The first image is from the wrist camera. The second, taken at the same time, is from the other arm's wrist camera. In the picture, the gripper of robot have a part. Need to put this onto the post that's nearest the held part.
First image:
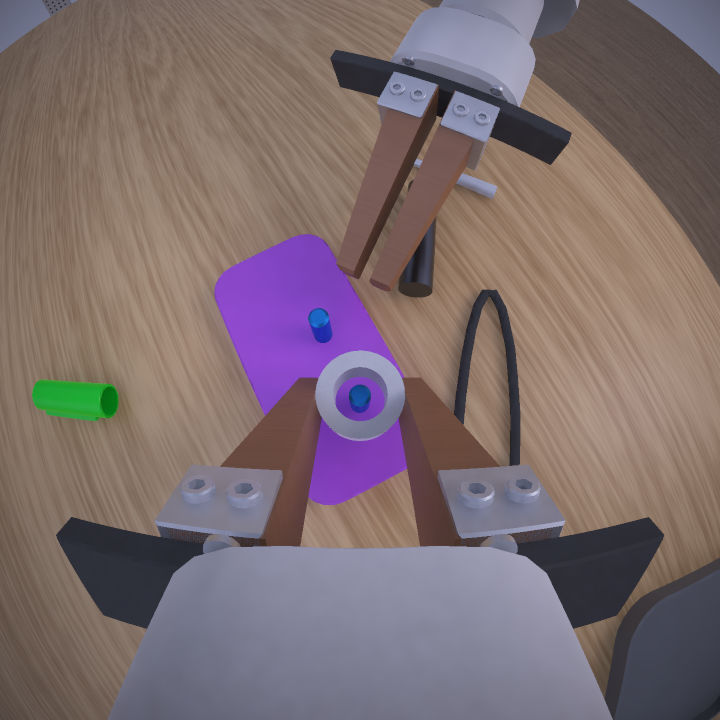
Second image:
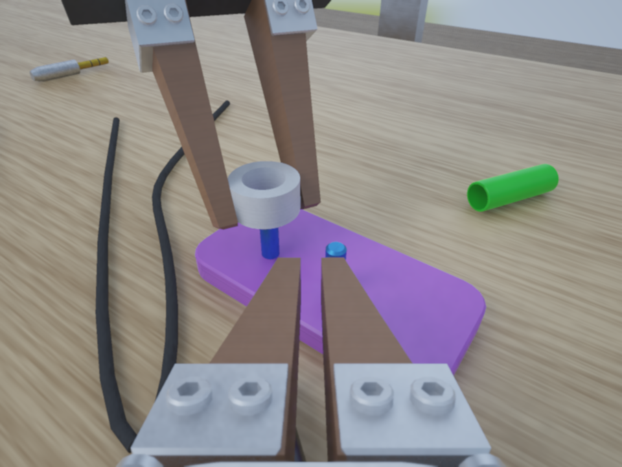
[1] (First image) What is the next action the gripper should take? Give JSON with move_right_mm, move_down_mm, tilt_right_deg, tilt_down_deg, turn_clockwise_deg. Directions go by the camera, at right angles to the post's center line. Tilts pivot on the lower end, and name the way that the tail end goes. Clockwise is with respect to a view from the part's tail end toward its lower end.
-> {"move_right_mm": 0.0, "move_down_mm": -2.2, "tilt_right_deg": 0, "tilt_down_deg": 0, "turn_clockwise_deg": 0}
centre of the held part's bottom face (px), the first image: [359, 400]
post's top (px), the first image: [359, 394]
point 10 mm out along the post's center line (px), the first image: [359, 389]
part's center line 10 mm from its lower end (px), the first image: [360, 395]
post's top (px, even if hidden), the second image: [268, 214]
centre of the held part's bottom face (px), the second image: [266, 208]
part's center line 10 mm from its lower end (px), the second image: [264, 186]
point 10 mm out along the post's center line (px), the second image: [266, 192]
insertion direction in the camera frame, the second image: [-0.01, 0.79, 0.61]
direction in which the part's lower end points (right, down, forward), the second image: [-0.01, 0.79, 0.62]
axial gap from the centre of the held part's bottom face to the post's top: 1.3 mm
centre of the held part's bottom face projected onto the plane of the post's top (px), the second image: [266, 211]
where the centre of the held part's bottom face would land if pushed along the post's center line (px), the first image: [359, 401]
